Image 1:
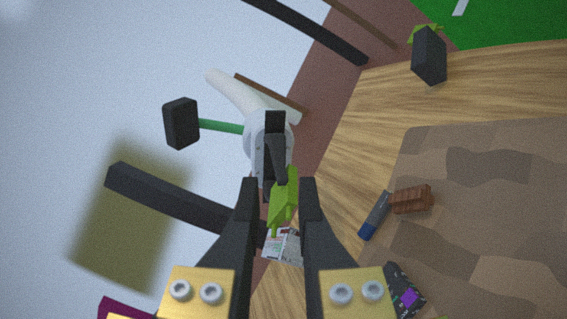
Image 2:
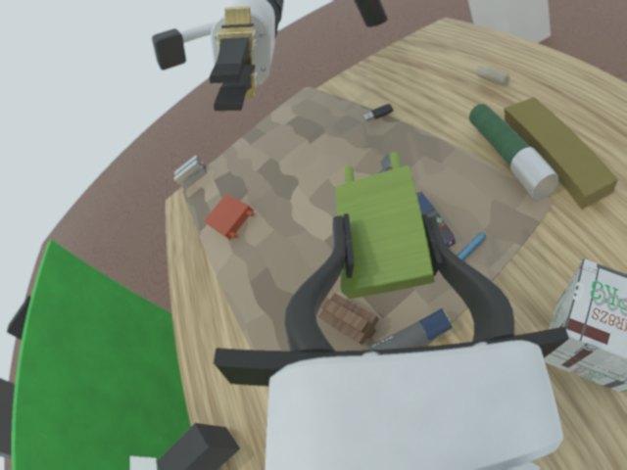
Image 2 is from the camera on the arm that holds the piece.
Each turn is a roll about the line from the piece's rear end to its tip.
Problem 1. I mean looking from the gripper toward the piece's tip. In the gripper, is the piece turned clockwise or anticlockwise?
anticlockwise

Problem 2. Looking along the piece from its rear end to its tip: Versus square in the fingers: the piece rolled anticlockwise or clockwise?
anticlockwise

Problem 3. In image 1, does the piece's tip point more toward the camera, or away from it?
toward

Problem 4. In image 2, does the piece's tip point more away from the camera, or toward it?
away
